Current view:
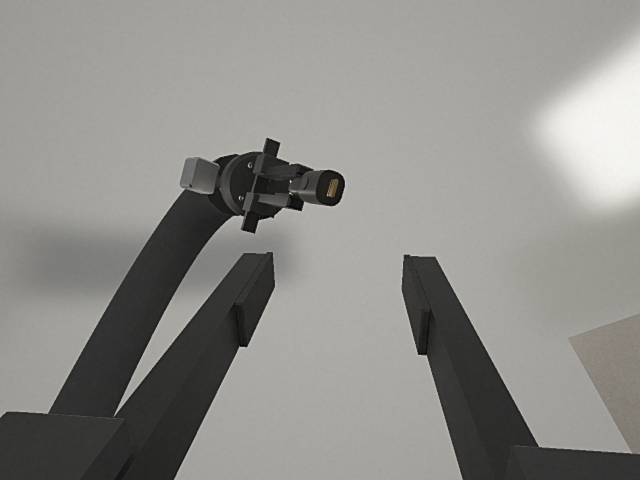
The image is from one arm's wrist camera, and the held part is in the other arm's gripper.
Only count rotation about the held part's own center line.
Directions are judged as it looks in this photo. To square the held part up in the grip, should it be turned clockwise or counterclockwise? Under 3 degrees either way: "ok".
ok

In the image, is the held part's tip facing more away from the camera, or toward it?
toward
